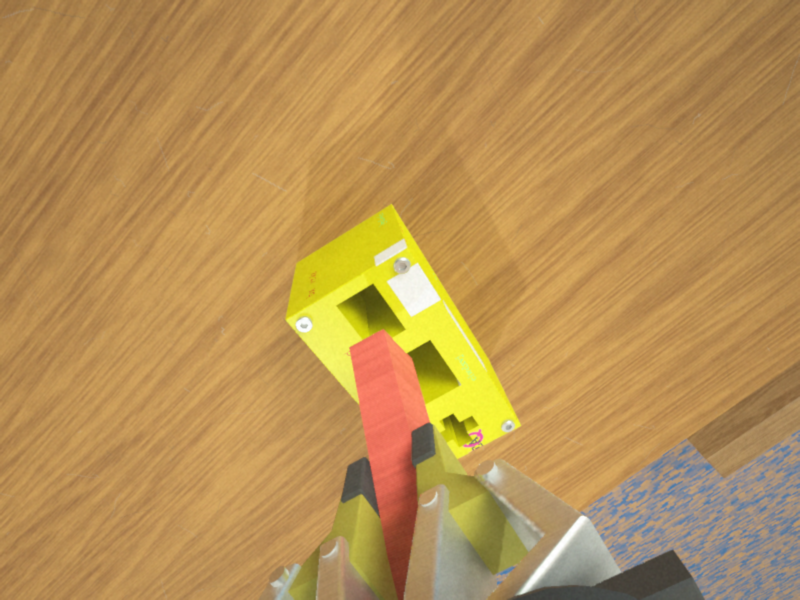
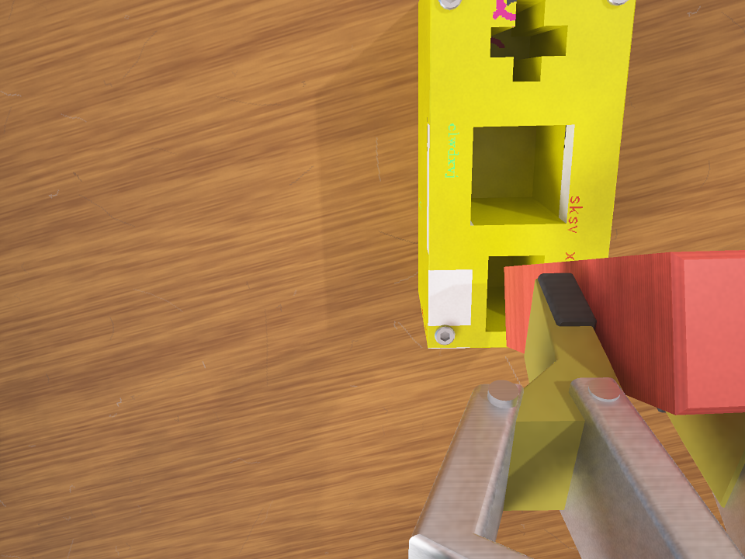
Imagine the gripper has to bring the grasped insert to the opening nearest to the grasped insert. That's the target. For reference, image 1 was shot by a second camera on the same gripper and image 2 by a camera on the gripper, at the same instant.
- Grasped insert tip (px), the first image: [380, 350]
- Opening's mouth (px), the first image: [371, 318]
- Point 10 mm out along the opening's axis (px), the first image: [373, 330]
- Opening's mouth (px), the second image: [514, 294]
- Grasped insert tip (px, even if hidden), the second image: [528, 305]
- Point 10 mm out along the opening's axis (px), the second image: [521, 305]
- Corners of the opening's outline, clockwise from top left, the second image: [488, 256], [544, 255], [539, 331], [485, 331]
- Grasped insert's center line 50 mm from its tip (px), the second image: [601, 315]
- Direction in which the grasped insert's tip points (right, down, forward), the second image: [-0.05, 0.00, 1.00]
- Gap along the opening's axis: 20.2 mm
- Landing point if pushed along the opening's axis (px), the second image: [514, 283]
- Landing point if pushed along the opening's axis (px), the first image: [377, 324]

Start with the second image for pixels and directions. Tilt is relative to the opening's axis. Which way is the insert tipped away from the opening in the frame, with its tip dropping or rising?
dropping

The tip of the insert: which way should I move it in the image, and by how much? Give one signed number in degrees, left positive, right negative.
-3.5°

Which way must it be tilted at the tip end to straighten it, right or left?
right

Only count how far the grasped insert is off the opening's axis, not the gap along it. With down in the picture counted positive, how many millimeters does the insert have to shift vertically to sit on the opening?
3.8 mm

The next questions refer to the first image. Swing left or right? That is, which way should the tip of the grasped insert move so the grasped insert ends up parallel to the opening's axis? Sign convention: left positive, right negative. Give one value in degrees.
-4.4

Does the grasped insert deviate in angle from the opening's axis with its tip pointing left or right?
Left
